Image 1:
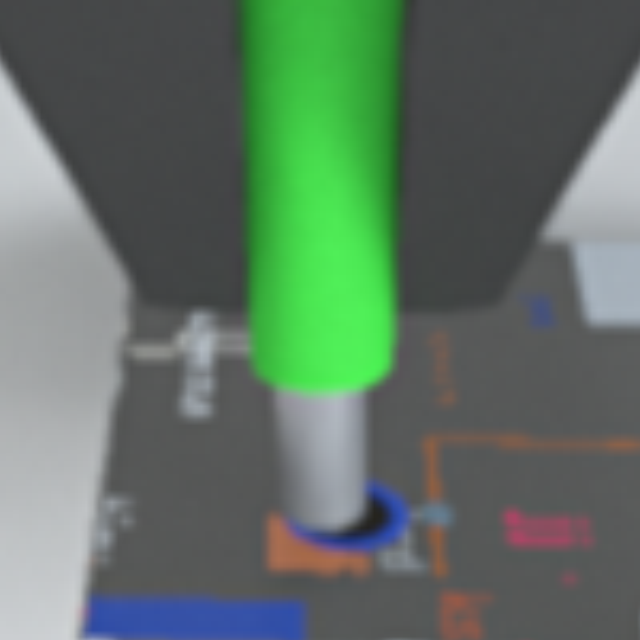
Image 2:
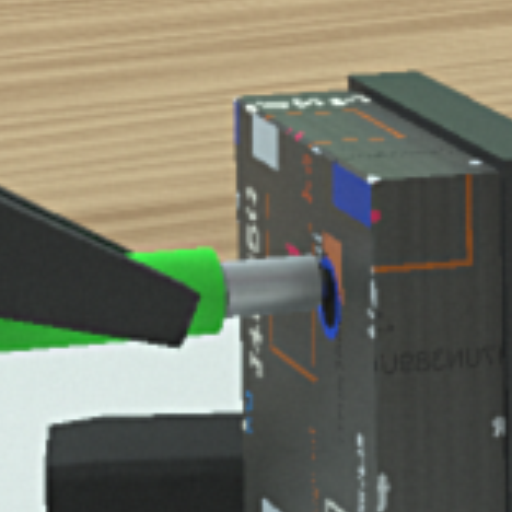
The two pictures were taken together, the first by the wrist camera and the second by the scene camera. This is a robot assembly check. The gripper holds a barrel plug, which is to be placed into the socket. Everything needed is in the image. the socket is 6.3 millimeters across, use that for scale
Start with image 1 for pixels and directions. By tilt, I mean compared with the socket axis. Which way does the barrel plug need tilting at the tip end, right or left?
Left
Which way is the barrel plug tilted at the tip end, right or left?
Right
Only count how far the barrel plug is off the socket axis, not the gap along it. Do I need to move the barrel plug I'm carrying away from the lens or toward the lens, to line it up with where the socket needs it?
I need to move it away from the lens.
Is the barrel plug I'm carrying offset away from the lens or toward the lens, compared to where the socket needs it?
It's offset toward the lens.
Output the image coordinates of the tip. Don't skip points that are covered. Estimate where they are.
(321, 515)
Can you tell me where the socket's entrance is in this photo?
(346, 514)
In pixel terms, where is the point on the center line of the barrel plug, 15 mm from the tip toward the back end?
(321, 293)
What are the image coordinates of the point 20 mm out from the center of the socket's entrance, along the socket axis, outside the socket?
(361, 214)
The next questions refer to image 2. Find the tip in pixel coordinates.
(321, 282)
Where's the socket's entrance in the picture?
(328, 298)
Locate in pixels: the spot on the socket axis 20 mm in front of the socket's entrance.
(129, 312)
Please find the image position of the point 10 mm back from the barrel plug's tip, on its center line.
(223, 290)
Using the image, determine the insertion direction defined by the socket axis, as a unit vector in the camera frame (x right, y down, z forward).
[0.92, -0.08, 0.37]
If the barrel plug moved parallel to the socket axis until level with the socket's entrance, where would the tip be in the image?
(332, 281)
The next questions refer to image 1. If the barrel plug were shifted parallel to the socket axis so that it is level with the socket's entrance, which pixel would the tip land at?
(320, 531)
